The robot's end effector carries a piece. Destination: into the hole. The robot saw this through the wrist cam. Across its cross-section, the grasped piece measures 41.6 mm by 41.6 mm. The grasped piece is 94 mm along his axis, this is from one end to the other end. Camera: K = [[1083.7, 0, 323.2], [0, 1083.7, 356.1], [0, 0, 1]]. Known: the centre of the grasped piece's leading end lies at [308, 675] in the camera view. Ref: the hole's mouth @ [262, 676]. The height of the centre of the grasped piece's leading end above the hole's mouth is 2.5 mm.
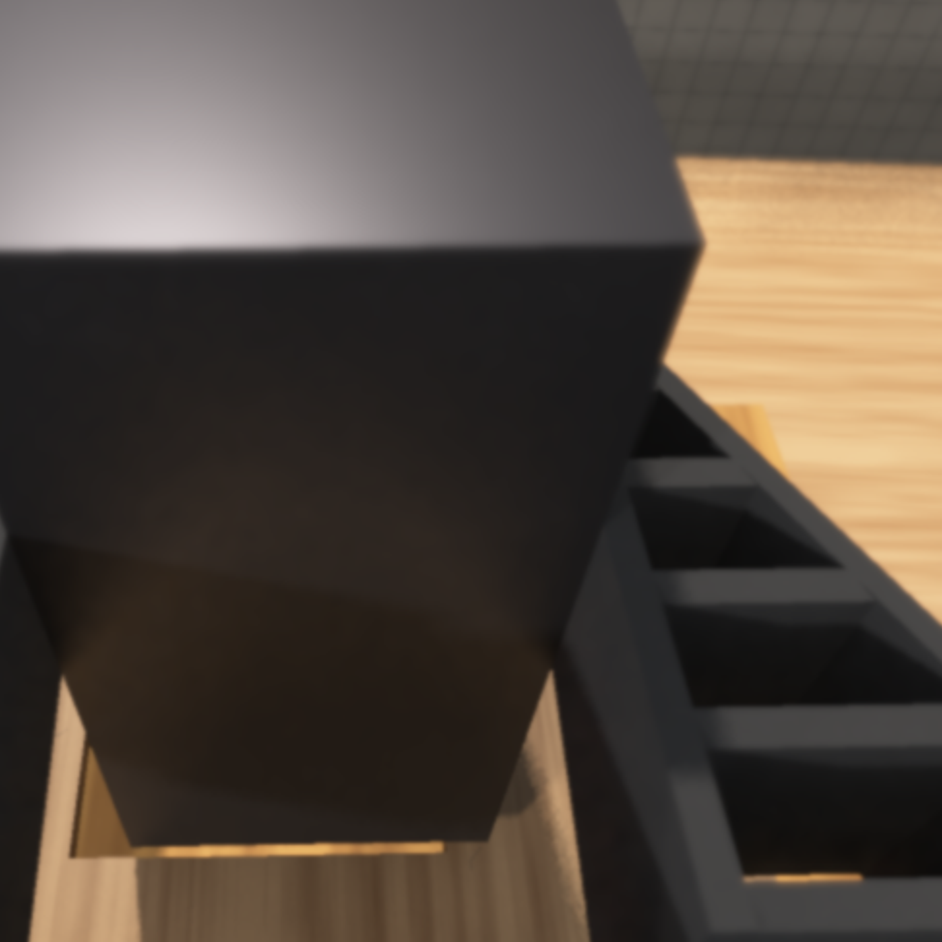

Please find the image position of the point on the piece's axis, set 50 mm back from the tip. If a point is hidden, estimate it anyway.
[305, 442]
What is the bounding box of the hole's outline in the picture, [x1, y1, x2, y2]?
[68, 529, 447, 858]
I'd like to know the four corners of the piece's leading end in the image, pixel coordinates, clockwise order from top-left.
[160, 539], [453, 535], [488, 841], [130, 847]
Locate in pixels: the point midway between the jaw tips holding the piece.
[304, 345]
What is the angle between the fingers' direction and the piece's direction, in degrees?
90°
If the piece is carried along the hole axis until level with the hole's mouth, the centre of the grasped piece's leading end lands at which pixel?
[308, 684]
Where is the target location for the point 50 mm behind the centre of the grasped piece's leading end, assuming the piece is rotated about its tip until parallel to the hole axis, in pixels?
[305, 442]
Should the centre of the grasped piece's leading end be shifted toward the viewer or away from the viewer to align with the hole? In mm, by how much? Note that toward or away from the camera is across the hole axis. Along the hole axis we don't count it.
away, 1.5 mm
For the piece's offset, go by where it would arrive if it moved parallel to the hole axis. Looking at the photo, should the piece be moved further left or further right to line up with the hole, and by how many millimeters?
Further left, 6.0 mm
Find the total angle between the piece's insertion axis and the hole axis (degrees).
0°
